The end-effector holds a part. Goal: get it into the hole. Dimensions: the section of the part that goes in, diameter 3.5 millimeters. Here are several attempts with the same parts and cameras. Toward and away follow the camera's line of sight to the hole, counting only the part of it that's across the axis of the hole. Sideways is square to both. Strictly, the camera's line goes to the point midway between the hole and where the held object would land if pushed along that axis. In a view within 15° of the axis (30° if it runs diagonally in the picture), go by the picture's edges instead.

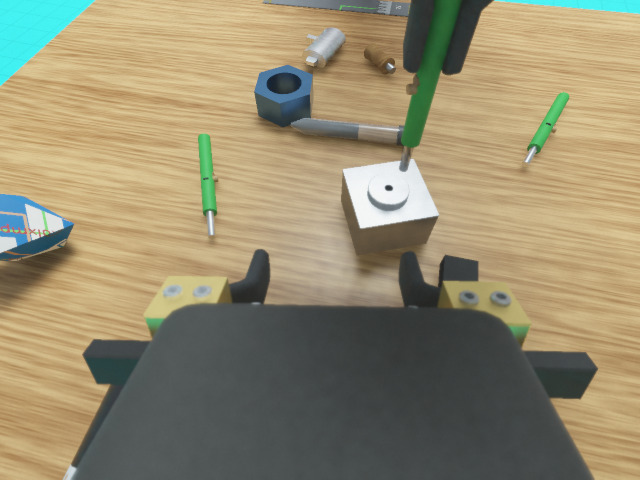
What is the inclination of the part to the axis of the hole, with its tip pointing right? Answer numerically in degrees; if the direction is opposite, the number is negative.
0.0
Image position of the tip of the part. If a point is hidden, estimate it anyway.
(403, 169)
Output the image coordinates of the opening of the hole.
(388, 188)
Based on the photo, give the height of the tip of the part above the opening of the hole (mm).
13.3 mm

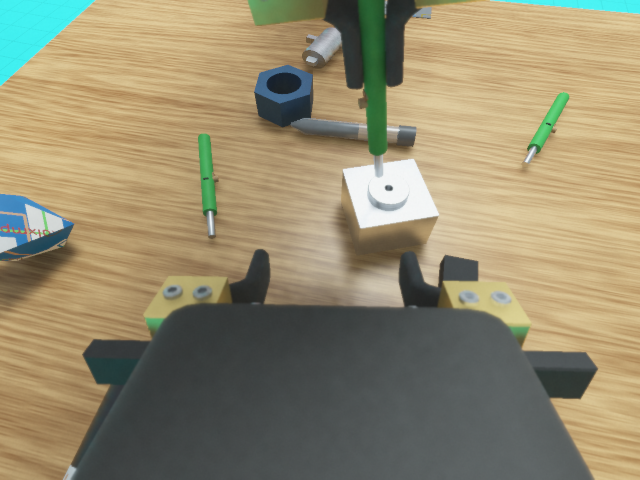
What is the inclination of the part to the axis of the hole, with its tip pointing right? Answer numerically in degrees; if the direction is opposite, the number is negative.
8.4
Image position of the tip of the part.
(379, 174)
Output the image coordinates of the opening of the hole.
(388, 188)
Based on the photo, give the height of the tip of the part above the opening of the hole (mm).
10.2 mm

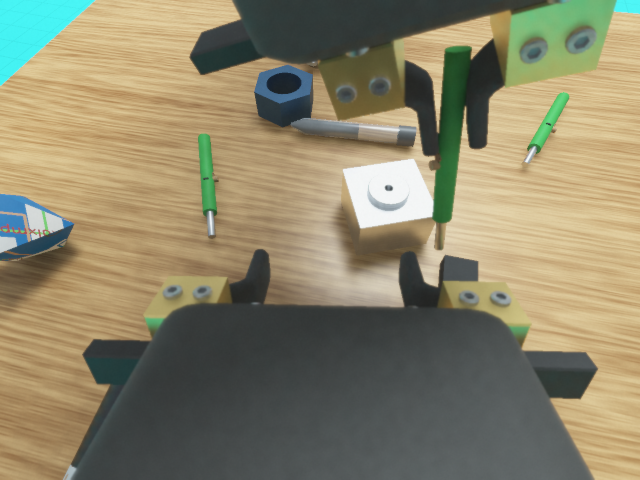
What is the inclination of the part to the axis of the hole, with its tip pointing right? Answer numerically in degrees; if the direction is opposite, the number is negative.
13.6
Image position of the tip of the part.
(438, 247)
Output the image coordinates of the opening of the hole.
(388, 188)
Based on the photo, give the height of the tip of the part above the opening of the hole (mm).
0.7 mm
